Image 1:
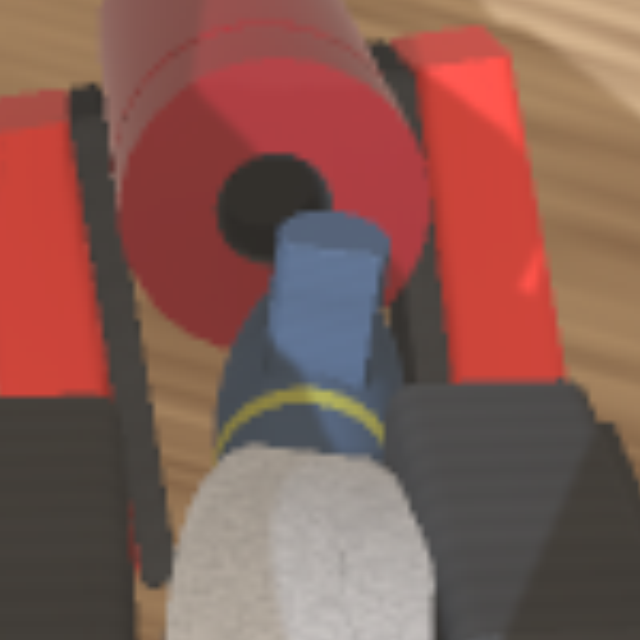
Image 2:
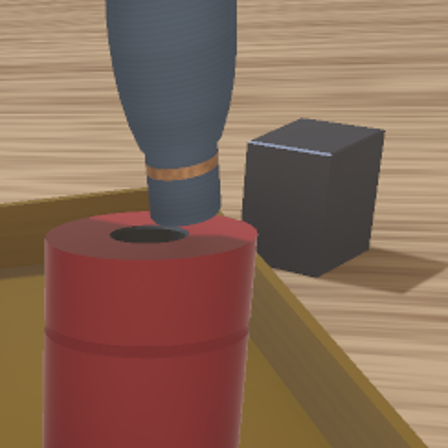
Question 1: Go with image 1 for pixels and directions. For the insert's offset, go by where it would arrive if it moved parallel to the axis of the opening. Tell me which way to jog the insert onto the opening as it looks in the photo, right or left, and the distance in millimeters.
Left, 1.5 millimeters
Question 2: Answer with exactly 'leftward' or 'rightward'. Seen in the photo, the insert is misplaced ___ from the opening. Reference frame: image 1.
rightward
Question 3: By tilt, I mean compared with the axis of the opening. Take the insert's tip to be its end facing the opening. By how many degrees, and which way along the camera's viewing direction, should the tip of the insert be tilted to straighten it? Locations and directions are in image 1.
5° away from the camera
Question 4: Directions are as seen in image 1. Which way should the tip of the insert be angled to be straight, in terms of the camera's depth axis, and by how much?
Away from the camera, 5°
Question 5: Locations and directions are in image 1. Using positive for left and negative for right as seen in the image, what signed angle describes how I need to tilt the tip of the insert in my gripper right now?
11°
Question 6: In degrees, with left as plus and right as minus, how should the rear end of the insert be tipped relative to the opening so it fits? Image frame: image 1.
-11°
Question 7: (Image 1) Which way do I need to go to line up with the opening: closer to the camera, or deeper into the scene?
Closer to the camera.
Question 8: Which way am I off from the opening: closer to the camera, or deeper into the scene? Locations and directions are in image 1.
Deeper into the scene.
